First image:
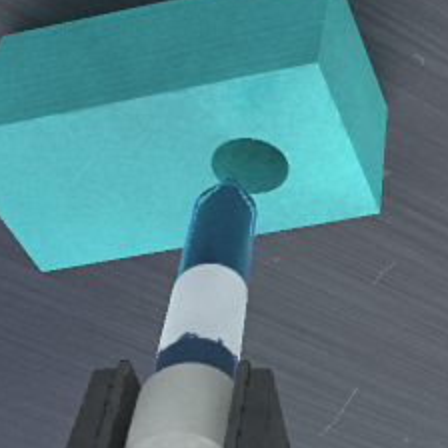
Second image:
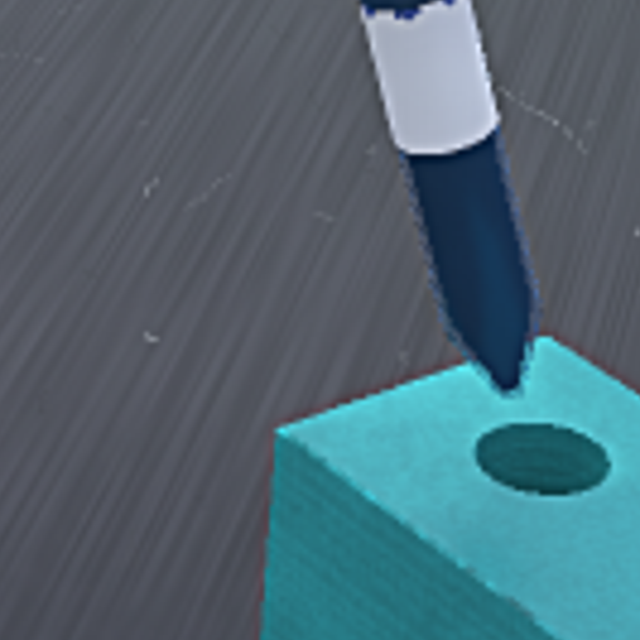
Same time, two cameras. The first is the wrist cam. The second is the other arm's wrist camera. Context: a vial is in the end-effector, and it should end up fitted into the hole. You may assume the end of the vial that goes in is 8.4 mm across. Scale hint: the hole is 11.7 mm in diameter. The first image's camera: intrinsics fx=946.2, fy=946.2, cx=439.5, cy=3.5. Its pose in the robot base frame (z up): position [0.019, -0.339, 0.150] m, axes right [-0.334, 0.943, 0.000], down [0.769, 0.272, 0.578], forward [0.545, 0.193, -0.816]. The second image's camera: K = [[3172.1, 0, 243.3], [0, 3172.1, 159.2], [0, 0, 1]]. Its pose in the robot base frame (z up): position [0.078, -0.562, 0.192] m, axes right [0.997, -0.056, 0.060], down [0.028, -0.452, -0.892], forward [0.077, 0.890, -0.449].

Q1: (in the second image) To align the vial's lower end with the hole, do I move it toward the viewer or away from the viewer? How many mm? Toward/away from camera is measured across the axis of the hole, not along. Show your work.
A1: The second image: tip at (511, 393), hole at (542, 458)
The first image: tip at (230, 184), hole at (250, 166)
Let g be the gap along the axis, d the offset away from the second image's camera, and s the offset to the right in the second image
s ≈ -3.2 mm
In the second image it looks 5.0 mm out along the axis: 0.85 g + 0.52 d = 5.0
In the first image it looks -2.1 mm across the axis (right is positive): 0.97 d - 0.26 s = -2.1
Solving: g = 7.7 mm, d = -3.0 mm
=> Away, 3.0 mm
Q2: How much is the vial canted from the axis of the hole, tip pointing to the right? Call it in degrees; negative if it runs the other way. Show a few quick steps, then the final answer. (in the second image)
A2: Tip at (511, 393)
30 mm back along its center line: (434, 79)
If it were straight, that would be at (547, 70)
The difference has a component of 111.6 px to the left
At about 12.57 px/mm, that's 111.6 / 12.57 = 8.9 mm
Its back end leans asin(8.9 / 30) = 17° that way, so its tip points to the right
=> 17
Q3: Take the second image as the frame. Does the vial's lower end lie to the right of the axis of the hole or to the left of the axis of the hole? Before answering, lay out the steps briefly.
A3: Tip at (511, 393), hole at (542, 458)
Gap along the axis ≈ 7.8 mm
Pushed straight in, it lands at (502, 472)
Its miss has a component of 38.1 px to the left
Scale that way ≈ 11.76 px/mm
Offset = 38.1 / 11.76 = 3.2 mm
=> Left
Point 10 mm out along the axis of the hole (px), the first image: (238, 217)
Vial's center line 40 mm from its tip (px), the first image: (194, 382)
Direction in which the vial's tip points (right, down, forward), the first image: [-0.12, -0.33, 0.94]
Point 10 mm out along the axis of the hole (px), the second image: (554, 357)
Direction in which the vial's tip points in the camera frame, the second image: [0.24, 0.87, 0.44]
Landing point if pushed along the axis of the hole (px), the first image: (239, 145)
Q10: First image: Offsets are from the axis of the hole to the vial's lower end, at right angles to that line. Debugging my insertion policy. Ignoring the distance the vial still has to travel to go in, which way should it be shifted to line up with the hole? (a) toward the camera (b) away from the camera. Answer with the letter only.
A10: b
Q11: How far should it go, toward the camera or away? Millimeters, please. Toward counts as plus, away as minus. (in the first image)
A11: -3.9 mm
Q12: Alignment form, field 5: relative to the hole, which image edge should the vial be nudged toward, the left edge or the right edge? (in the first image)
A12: Right edge
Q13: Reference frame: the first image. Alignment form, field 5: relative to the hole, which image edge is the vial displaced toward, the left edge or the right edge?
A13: Left edge
